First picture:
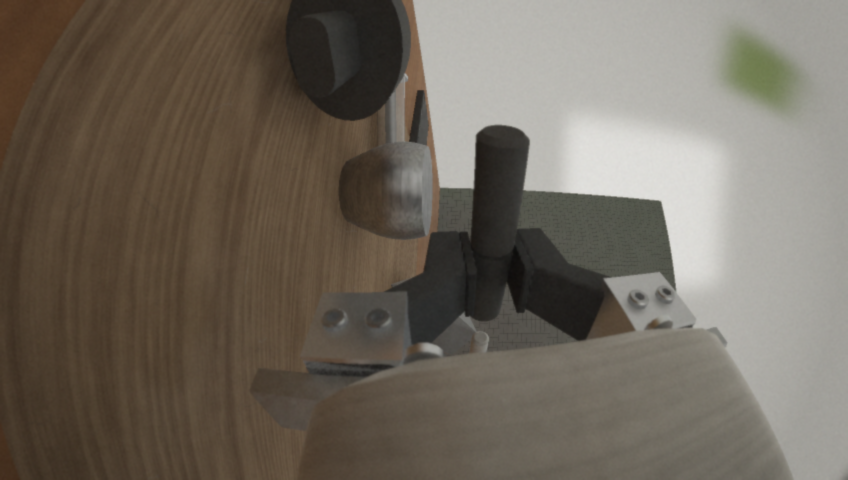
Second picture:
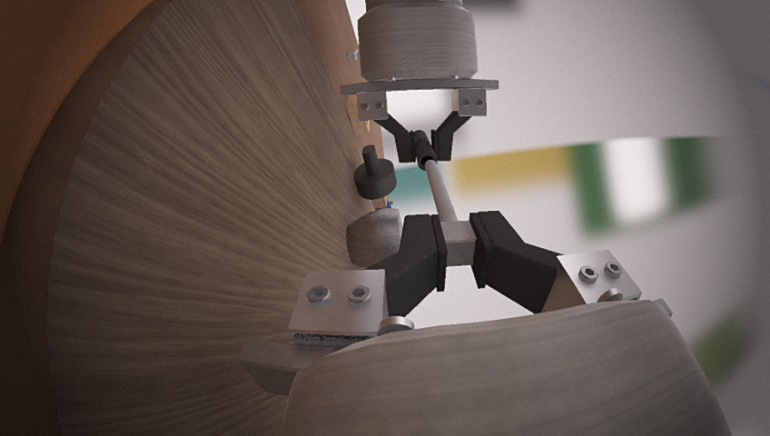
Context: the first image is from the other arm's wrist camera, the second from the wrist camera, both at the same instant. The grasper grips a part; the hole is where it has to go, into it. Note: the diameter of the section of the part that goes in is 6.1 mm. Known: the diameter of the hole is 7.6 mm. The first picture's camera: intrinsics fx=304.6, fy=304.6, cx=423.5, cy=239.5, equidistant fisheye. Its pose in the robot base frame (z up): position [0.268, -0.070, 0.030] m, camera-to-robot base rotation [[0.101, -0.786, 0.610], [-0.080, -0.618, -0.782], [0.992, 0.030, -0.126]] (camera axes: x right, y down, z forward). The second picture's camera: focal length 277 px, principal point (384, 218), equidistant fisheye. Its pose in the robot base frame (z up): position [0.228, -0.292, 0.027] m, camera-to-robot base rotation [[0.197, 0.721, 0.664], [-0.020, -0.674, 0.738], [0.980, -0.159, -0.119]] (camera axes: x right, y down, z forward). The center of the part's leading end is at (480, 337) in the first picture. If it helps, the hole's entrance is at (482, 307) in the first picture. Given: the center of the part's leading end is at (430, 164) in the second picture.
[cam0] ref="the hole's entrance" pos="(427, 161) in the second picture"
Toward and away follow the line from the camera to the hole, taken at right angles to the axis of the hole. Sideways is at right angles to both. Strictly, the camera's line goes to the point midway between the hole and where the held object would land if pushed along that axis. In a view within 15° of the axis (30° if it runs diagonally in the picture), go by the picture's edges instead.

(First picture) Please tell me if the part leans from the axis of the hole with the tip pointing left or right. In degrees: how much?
0°
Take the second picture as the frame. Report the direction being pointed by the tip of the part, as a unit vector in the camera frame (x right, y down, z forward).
[0.03, -0.52, 0.86]
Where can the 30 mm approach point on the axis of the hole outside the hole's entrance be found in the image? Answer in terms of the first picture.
(475, 352)
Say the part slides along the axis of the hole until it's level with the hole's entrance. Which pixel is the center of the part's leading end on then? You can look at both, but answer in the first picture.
(484, 315)
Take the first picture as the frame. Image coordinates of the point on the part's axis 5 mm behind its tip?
(479, 344)
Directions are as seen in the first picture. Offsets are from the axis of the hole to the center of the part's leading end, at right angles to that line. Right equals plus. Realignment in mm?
-1 mm
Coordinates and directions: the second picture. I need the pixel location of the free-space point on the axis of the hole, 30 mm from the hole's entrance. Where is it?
(434, 183)
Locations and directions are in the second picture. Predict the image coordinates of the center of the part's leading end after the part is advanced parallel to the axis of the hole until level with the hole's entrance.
(427, 156)
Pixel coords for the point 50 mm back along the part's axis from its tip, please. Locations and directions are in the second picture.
(446, 214)
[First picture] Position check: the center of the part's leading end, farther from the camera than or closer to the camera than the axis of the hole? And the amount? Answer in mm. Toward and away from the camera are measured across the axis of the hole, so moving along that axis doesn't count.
closer, 3 mm
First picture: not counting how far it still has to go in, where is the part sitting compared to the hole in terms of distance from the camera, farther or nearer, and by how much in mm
nearer, 3 mm
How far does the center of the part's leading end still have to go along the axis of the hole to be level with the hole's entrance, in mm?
13 mm
